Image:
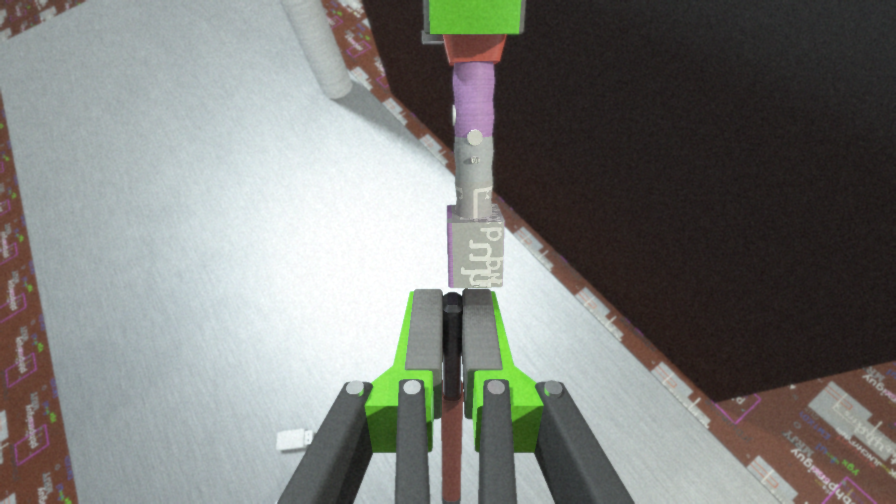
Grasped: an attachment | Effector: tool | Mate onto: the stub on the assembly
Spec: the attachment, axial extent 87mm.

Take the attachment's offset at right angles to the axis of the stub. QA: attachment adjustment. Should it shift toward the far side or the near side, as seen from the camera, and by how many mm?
Near side, 7.8 mm
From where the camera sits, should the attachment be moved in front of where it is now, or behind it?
in front
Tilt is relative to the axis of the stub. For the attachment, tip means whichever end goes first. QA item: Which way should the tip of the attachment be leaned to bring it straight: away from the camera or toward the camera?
The tip should be leaned 9° away from the camera.
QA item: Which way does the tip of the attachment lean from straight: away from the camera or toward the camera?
The tip leans 9° toward the camera.
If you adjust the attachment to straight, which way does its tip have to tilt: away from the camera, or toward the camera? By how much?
Away from the camera, 9 degrees
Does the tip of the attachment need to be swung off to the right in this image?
No.
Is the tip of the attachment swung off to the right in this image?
Yes.
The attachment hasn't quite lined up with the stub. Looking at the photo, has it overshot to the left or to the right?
It has overshot to the right.
